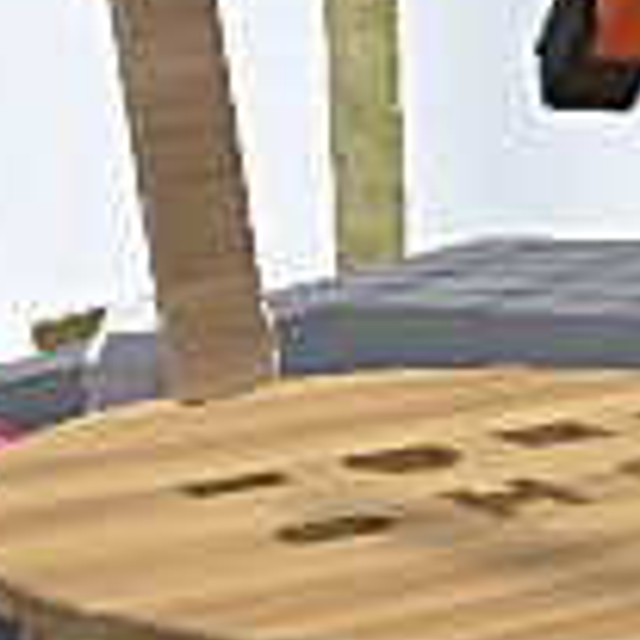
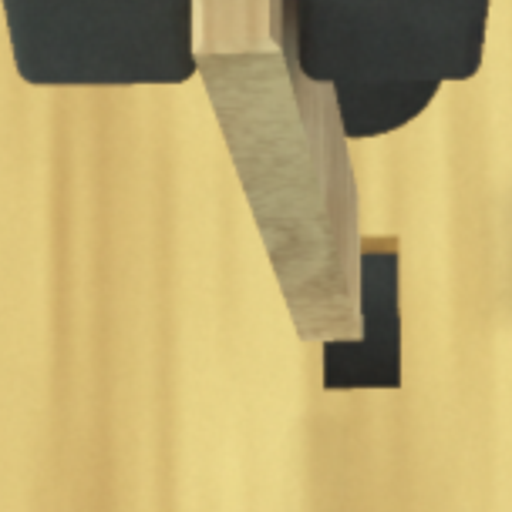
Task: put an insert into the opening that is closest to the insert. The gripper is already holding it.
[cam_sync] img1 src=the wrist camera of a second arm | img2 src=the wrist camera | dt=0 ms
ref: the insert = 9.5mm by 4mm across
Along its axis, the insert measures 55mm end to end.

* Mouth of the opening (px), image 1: (236, 484)
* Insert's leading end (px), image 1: (223, 396)
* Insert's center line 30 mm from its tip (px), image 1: (176, 88)
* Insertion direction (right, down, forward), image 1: [0.05, 0.97, 0.25]
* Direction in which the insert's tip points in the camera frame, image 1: [0.15, 0.96, 0.24]
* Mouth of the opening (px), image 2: (360, 312)
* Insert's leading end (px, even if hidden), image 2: (330, 270)
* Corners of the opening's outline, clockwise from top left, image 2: (320, 237), (398, 235), (401, 387), (322, 389)
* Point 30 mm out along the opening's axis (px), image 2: (351, 139)
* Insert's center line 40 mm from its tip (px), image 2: (268, 62)
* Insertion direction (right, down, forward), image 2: [0.05, 0.15, 0.99]
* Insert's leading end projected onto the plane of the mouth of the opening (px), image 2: (333, 313)
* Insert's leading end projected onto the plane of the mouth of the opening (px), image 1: (228, 480)
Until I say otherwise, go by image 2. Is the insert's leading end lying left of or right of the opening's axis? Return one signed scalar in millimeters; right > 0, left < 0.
-1.8
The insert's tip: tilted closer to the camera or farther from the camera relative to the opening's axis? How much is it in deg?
Farther, 5°
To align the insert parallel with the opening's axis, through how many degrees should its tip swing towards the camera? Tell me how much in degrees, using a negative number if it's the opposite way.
5
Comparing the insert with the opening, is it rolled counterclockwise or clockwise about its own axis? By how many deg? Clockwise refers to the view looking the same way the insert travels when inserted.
0°
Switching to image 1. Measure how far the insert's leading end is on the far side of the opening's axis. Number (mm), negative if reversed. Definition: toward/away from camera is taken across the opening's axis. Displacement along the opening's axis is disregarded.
1.7
